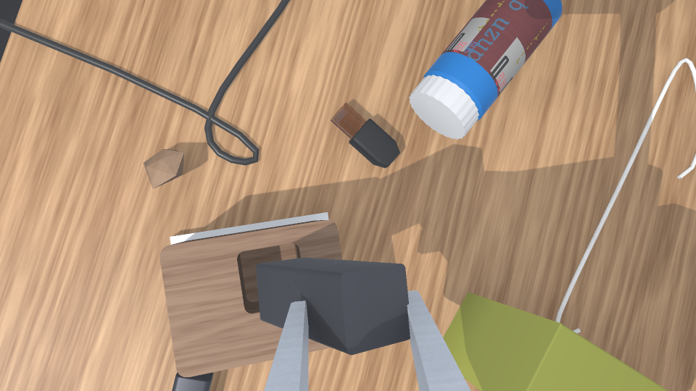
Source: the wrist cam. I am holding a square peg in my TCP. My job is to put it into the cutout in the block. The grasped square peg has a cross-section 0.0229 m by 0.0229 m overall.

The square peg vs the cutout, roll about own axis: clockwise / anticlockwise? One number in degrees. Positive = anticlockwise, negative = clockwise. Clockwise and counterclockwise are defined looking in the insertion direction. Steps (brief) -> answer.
Across its tip, its midline runs from [282, 260] to [287, 316]
Matched to the cutout, that would run from [280, 260] to [288, 316]
So it's rolled about 4° clockwise
Answer: -4
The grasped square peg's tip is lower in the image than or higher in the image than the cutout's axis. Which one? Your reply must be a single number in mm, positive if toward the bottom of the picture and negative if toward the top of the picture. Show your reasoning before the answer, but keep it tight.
Tip at [284, 288], cutout at [272, 278]
Gap along the axis ≈ 5.7 mm
Pushed straight in, it lands at [283, 286]
Its miss has a component of 8.7 px toward the bottom of the picture
Scale that way ≈ 2.4 px/mm
Offset = 8.7 / 2.4 = 3.6 mm
Answer: 3.6
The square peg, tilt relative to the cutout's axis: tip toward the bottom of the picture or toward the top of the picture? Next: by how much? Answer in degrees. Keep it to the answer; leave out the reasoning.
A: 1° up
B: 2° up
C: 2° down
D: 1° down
C
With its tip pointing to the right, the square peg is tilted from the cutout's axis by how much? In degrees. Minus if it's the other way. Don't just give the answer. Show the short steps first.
Tip at [284, 288]
50 mm back along its center line: [347, 301]
If it were straight, that would be at [292, 310]
The difference has a component of 55.8 px to the right
At about 3.17 px/mm, that's 55.8 / 3.17 = 17.6 mm
Its tail end leans asin(17.6 / 50) = 21° that way, so its tip points to the left
Answer: -21
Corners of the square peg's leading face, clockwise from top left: [255, 264], [307, 256], [312, 311], [260, 321]
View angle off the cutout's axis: 7°
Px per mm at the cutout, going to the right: 2.4
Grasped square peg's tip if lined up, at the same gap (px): [272, 279]
